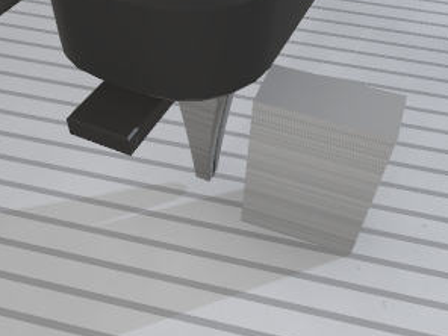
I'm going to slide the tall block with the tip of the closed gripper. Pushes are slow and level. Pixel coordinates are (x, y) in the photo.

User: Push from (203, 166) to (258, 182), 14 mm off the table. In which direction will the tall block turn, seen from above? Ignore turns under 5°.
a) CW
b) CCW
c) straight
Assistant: c

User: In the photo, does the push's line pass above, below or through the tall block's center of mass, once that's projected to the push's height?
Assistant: Through it

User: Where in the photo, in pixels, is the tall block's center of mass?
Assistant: (313, 166)

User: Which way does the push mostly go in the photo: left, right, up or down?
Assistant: right
